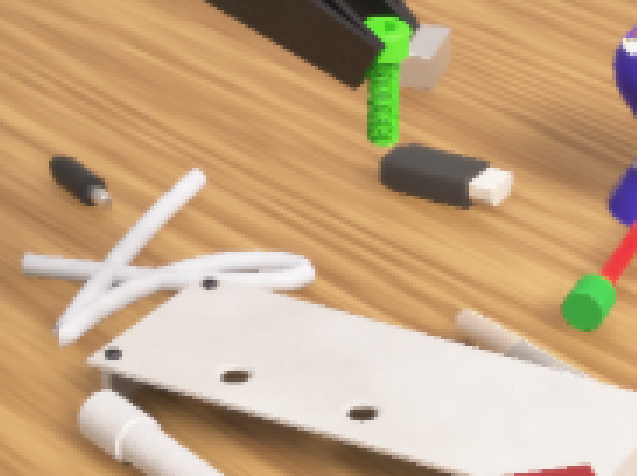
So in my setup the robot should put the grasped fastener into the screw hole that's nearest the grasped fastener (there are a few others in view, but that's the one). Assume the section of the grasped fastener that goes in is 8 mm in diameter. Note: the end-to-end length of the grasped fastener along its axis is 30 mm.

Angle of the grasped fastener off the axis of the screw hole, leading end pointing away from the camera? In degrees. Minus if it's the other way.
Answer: 4
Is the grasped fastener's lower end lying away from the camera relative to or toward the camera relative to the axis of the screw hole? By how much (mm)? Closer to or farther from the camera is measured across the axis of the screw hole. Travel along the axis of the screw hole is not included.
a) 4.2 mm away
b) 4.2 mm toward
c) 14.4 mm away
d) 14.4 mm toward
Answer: b
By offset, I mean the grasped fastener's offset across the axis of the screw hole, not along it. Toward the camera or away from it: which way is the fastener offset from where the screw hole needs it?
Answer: Toward
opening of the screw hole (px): (362, 410)
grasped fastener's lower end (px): (383, 139)
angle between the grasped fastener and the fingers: 61°
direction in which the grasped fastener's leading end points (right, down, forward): [-0.07, 0.76, 0.64]
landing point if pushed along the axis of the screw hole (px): (386, 417)
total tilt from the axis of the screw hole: 4°
